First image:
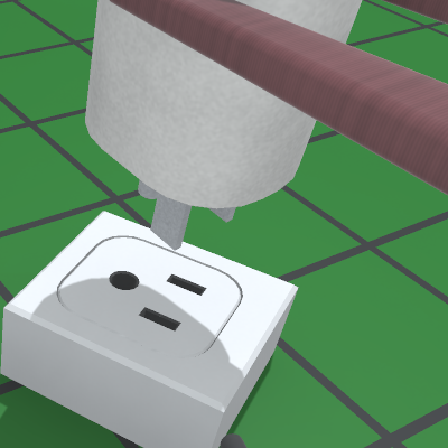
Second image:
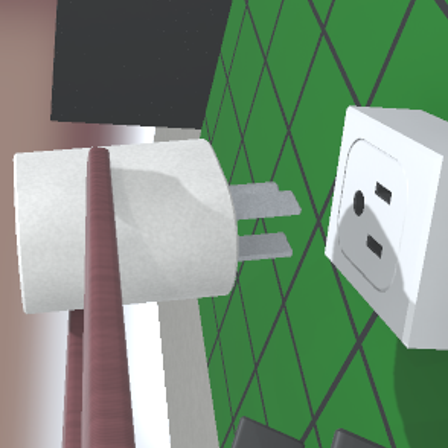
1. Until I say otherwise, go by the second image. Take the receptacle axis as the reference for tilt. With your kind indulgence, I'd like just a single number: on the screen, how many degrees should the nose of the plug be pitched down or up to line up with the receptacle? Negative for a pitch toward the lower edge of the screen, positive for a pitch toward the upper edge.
-8°
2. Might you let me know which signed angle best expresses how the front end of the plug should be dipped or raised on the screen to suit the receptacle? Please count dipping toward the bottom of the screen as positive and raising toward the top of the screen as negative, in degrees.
+8°
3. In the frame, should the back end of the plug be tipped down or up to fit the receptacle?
up
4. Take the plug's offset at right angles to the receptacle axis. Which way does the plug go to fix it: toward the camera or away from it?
Away from the camera, 0.8 mm.
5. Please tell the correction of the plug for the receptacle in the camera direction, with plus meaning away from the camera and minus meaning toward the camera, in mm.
+0.8 mm
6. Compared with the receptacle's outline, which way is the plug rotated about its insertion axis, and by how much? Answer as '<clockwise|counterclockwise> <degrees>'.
clockwise 21
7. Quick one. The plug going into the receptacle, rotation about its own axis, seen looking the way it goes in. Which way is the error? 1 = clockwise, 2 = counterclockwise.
1
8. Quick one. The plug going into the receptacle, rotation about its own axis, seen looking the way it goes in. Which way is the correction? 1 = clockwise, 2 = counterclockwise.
2
